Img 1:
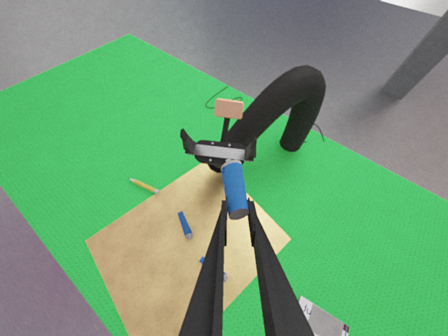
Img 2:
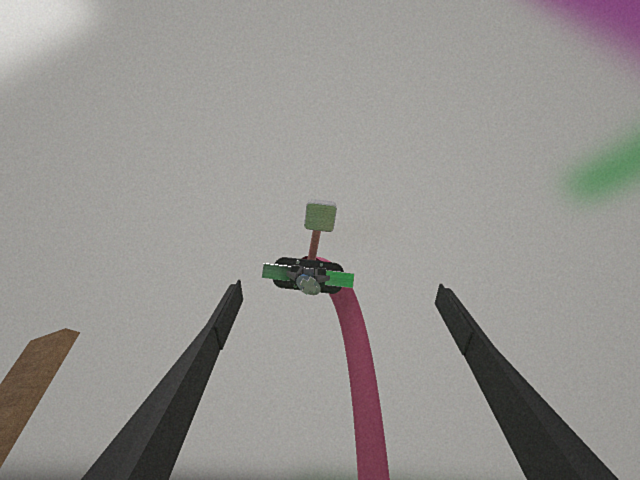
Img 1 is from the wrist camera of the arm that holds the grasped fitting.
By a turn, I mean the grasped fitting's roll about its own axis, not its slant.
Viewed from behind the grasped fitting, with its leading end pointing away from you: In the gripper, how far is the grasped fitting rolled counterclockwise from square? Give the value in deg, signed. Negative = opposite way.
25

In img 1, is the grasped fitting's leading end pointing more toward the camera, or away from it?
Away

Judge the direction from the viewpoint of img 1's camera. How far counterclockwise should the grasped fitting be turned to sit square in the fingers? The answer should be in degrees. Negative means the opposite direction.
-25

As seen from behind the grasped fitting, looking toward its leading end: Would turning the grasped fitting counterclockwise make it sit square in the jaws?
No

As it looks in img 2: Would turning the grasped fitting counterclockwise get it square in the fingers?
Yes
